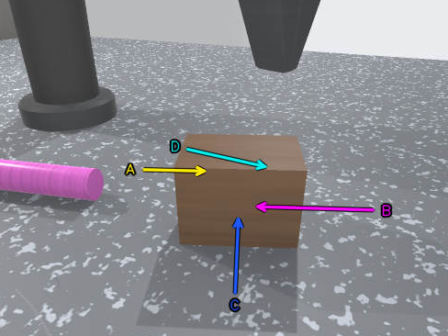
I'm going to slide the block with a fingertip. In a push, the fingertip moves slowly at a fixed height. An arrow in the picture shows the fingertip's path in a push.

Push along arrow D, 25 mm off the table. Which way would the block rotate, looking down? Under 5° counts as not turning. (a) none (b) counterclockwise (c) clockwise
c
